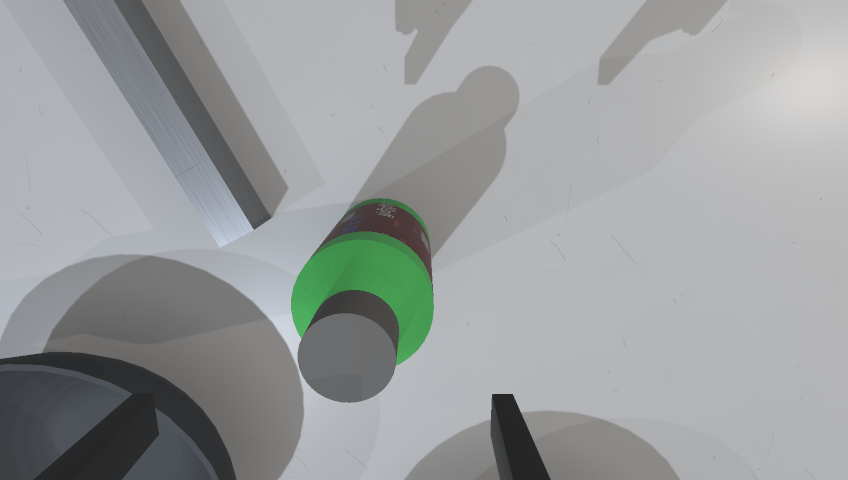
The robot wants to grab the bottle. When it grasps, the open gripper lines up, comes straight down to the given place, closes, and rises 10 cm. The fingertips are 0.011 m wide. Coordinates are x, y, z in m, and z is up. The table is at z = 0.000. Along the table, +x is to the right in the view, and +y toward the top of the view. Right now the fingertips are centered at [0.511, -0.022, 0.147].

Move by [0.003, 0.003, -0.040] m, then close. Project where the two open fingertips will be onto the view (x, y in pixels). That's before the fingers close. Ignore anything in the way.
[231, 329] and [483, 330]

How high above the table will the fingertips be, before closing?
0.106 m

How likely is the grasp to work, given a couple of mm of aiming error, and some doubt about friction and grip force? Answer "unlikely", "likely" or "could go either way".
likely
